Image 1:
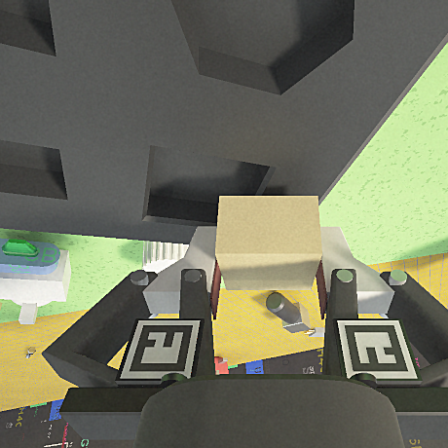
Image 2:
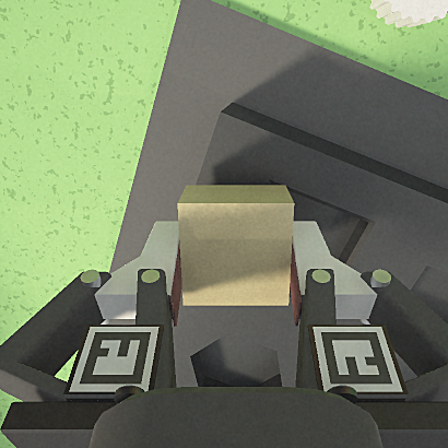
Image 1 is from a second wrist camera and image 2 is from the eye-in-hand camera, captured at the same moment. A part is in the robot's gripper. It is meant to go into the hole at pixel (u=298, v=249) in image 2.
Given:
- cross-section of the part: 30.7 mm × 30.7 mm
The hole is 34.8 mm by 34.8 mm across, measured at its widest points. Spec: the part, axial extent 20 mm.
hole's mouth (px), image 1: (204, 196)
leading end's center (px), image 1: (268, 221)
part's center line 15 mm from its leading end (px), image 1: (268, 259)
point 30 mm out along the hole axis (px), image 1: (206, 276)
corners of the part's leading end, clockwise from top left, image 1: (219, 195), (317, 195), (308, 241), (229, 241)
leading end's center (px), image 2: (235, 231)
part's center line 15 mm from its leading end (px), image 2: (235, 249)
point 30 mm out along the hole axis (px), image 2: (302, 296)
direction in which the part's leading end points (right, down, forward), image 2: [0.00, -0.37, 0.93]
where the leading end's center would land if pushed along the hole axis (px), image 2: (238, 224)
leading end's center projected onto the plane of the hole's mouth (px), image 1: (266, 205)
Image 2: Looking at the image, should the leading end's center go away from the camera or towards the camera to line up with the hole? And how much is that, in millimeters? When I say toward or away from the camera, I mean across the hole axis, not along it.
7.5 mm away
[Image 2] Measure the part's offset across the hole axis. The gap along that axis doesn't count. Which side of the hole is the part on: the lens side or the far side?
the lens side
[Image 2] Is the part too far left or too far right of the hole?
left
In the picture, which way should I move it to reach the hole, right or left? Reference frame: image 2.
right
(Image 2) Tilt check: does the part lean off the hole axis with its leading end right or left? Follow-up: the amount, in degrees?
6° left
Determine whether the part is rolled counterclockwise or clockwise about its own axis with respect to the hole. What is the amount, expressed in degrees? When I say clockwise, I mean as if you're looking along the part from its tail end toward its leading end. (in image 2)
21° counterclockwise
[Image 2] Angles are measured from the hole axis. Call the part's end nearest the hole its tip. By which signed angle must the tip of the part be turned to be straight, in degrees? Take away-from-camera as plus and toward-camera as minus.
-3°
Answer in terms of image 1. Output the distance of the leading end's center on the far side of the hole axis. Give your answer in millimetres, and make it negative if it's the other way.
7.7
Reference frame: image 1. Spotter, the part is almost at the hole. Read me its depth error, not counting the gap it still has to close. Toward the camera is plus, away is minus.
-7.7 mm
